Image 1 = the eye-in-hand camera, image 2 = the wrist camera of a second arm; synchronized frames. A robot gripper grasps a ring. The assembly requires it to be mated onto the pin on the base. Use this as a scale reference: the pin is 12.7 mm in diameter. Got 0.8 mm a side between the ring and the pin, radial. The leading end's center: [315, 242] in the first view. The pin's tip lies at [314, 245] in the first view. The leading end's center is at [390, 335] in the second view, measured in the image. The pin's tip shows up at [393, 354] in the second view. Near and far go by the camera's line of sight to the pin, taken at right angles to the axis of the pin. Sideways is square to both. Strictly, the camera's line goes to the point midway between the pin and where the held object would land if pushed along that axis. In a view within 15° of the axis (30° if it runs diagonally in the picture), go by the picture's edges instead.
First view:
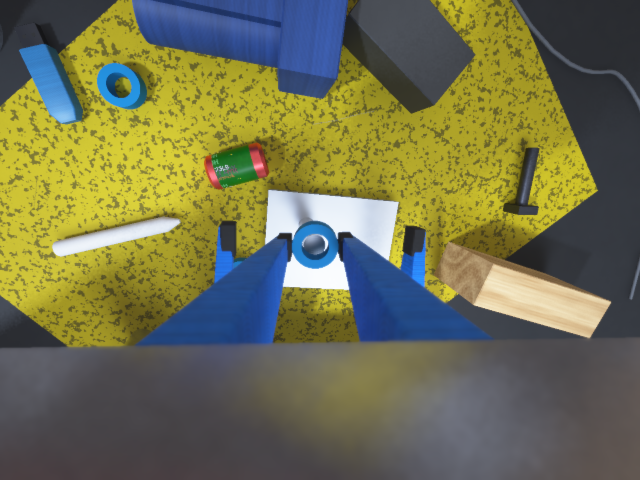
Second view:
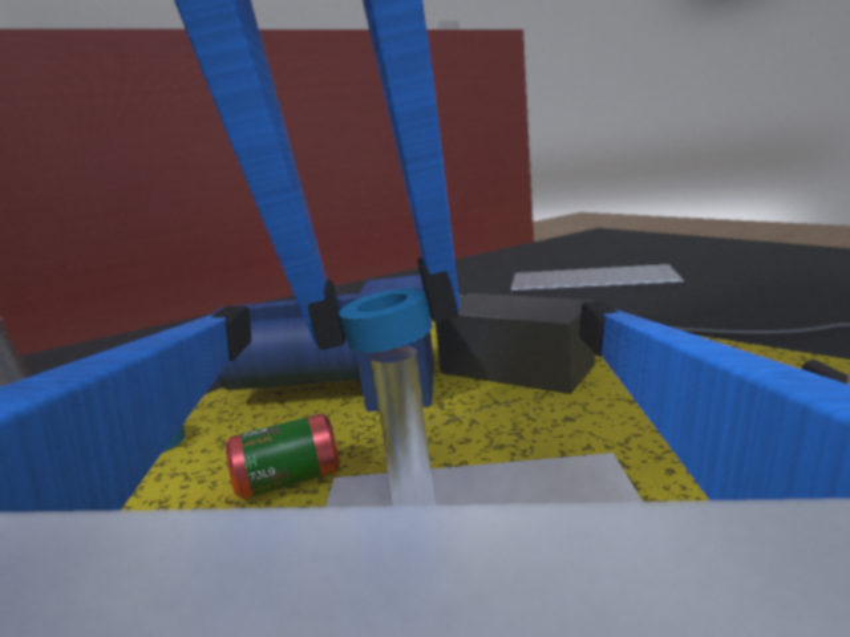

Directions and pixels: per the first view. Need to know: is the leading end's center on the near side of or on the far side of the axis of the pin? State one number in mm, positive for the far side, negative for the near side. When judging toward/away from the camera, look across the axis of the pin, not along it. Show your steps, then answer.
The first view: leading end at [315, 242], pin at [314, 245]
The second view: leading end at [390, 335], pin at [393, 354]
Let g be the gap along the axis, d the offset away from the first view's camera, and s the offset to the right in the first view
s ≈ 1.0 mm
In the first view it looks -1.7 mm out along the axis: 0.3 g + 0.95 d - 0.01 s = -1.7
In the second view it looks 5.4 mm out along the axis: 0.94 g - 0.33 d + 0.12 s = 5.4
Solving: g = 4.5 mm, d = -3.2 mm
Final answer: -3.2
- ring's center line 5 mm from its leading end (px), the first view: [315, 244]
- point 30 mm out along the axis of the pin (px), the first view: [321, 263]
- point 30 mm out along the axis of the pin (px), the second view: [379, 247]
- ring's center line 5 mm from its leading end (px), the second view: [386, 318]
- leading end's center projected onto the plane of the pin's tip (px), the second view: [392, 350]
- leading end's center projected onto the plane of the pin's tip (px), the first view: [314, 239]
